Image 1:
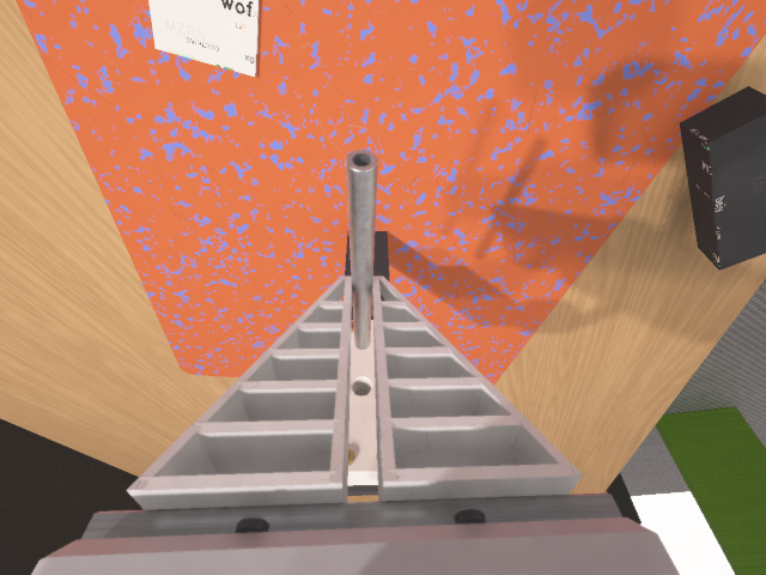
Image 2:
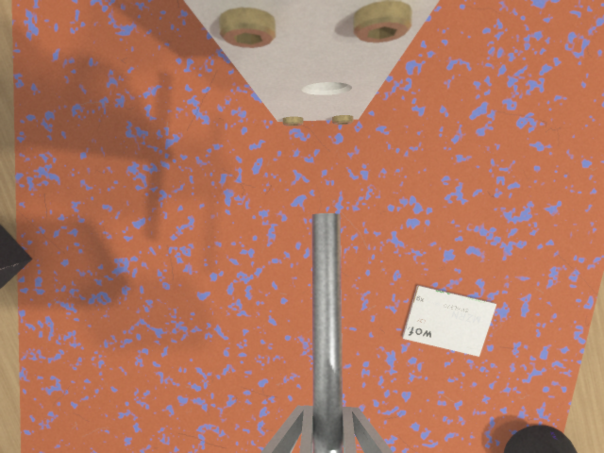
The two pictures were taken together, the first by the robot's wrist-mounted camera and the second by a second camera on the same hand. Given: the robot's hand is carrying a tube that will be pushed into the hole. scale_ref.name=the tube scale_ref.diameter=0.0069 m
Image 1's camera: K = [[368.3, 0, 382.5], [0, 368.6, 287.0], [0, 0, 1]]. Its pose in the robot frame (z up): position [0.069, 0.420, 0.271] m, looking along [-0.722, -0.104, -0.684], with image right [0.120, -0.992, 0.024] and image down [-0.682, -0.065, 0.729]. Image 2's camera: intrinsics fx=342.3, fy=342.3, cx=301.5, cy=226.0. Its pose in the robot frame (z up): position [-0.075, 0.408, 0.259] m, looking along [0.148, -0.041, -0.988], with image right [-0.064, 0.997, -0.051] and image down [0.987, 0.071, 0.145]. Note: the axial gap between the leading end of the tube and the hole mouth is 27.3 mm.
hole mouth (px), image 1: (361, 386)
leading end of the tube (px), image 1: (362, 342)
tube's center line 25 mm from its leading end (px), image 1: (362, 317)
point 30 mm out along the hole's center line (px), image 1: (361, 351)
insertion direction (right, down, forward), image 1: [-0.04, 0.68, 0.73]
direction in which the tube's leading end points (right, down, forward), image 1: [-0.05, 0.51, 0.86]
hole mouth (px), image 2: (326, 89)
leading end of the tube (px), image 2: (326, 214)
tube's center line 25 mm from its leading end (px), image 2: (327, 320)
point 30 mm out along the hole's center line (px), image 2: (328, 229)
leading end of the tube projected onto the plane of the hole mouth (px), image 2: (325, 96)
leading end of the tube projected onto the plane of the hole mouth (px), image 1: (362, 374)
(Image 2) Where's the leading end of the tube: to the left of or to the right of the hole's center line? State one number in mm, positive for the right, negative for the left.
-0.4
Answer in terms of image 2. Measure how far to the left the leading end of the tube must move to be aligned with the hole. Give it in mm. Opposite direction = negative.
-0.4
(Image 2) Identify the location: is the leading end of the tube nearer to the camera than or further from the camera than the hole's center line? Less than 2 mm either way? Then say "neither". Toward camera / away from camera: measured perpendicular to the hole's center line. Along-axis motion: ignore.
further
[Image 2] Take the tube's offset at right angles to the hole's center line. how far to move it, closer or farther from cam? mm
closer, 6.5 mm
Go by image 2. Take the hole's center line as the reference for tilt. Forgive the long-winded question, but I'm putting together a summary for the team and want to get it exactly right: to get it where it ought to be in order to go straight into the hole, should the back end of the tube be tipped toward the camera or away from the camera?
Away
